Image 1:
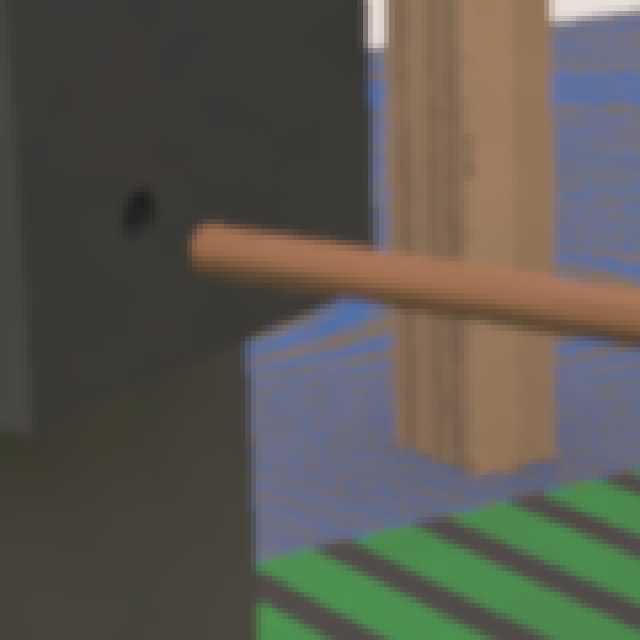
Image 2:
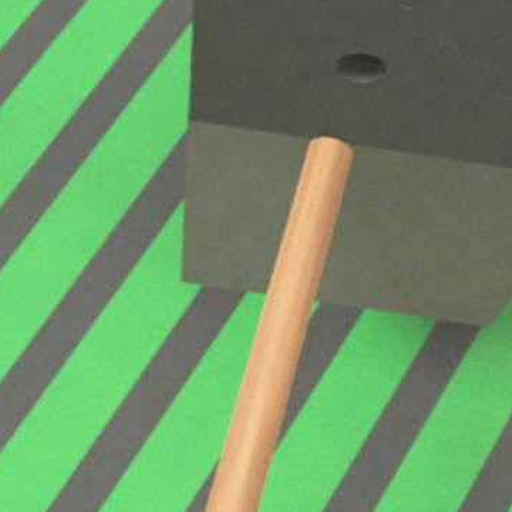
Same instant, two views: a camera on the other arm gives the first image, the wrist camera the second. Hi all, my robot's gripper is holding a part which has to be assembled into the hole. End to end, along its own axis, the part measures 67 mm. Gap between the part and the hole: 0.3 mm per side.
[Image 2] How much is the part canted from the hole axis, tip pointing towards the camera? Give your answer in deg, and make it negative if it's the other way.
-1
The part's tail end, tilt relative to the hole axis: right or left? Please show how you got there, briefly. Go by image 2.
Tip at [331, 149]
30 mm back along its center line: [246, 456]
If it were straight, that would be at [294, 467]
The difference has a component of 48.2 px left
At about 12.04 px/mm, that's 48.2 / 12.04 = 4.0 mm
Its tail end leans asin(4.0 / 30) = 8° that way, so its tip points right
Answer: left
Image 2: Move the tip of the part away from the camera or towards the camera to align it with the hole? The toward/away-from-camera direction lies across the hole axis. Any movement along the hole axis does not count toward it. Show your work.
Image 2: tip at [331, 149], hole at [361, 68]
Image 1: tip at [207, 251], hole at [140, 217]
Let g be the gap along the axis, d the offset away from image 2's camera, and s the offset to the right in image 2
s ≈ -1.9 mm
In image 2 it looks 7.6 mm out along the axis: 0.84 g + 0.54 d + 0.01 s = 7.6
In image 1 it looks 2.1 mm across the axis (down is positive): 0.93 d - 0.36 s = 2.1
Solving: g = 8.1 mm, d = 1.5 mm
Answer: towards
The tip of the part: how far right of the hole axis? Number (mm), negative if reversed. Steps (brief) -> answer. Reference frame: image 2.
Tip at [331, 149], hole at [361, 68]
Gap along the axis ≈ 8.0 mm
Pushed straight in, it lands at [339, 75]
Its miss has a component of 20.5 px left
Scale that way ≈ 10.68 px/mm
Offset = 20.5 / 10.68 = 1.9 mm
Answer: -1.9
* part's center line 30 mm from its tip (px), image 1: [509, 298]
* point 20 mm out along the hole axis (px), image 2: [339, 264]
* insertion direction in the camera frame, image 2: [0.13, -0.93, 0.35]
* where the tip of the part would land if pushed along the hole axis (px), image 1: [128, 241]
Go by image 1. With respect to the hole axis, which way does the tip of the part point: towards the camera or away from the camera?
away
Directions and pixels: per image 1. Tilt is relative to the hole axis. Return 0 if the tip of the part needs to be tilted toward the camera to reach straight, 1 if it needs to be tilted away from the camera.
0
